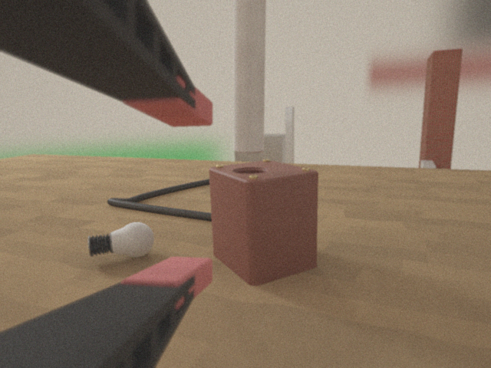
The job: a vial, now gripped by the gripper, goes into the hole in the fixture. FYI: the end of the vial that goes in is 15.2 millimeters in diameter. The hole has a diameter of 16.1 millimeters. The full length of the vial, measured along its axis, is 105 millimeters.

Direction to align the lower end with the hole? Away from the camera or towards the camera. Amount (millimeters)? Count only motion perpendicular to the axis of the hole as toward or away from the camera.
Hard to tell from this view: somewhere between 8.0 mm towards and 4.0 mm away. A closer look or another angle would help.
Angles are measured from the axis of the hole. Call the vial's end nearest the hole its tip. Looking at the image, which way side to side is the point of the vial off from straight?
Left
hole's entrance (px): [250, 170]
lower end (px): [248, 151]
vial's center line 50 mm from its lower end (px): [249, 46]
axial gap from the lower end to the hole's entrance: 9.6 mm
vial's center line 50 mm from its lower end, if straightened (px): [245, 46]
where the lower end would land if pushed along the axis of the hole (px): [249, 170]
